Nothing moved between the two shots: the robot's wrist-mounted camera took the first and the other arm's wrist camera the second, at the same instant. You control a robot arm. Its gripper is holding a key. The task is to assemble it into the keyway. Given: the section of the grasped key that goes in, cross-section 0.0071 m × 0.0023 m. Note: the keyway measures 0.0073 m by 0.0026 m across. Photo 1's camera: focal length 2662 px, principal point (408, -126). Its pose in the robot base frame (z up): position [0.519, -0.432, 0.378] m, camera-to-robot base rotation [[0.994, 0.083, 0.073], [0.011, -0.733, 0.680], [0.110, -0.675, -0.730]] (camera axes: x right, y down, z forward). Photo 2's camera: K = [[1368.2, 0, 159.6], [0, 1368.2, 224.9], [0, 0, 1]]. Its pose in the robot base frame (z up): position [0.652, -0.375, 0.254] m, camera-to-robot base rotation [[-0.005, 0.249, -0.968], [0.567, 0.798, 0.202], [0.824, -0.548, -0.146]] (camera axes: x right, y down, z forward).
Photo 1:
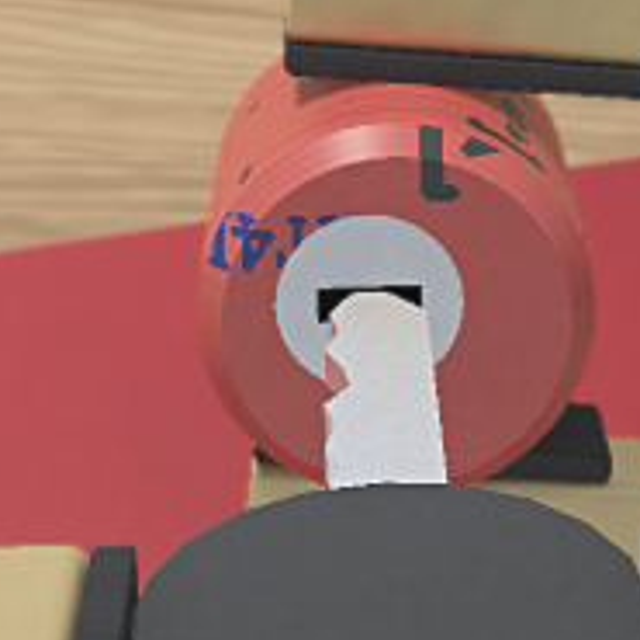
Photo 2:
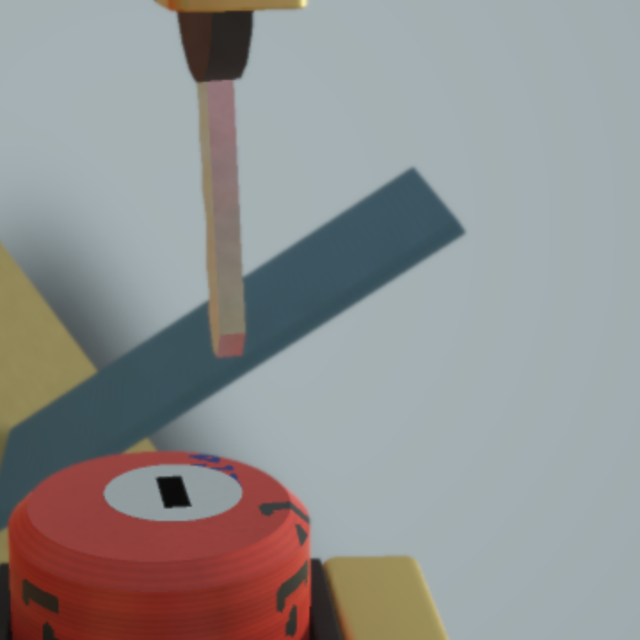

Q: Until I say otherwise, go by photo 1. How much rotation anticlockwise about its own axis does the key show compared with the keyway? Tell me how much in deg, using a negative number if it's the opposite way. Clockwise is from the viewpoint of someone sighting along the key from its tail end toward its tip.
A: 0
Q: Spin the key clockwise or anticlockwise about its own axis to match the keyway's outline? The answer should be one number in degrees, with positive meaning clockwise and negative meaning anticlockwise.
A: 0
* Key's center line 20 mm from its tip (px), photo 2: (217, 141)
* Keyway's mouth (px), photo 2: (173, 492)
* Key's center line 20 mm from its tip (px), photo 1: (380, 461)
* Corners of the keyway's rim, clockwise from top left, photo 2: (155, 477), (181, 475), (192, 507), (164, 509)
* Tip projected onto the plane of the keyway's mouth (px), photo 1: (367, 232)
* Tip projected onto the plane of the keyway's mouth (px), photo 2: (227, 488)
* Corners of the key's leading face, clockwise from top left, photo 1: (352, 293), (385, 291), (386, 325), (353, 326)
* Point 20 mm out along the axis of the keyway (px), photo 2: (170, 288)
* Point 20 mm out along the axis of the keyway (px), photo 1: (371, 428)
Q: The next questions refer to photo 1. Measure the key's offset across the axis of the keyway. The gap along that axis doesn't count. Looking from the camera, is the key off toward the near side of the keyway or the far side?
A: Near side
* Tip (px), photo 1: (369, 309)
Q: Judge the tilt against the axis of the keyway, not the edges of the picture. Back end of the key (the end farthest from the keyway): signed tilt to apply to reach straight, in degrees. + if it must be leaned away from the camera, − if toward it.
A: -3°
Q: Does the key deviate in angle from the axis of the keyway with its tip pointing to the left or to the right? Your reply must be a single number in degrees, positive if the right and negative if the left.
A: -1
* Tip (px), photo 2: (227, 352)
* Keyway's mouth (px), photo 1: (369, 303)
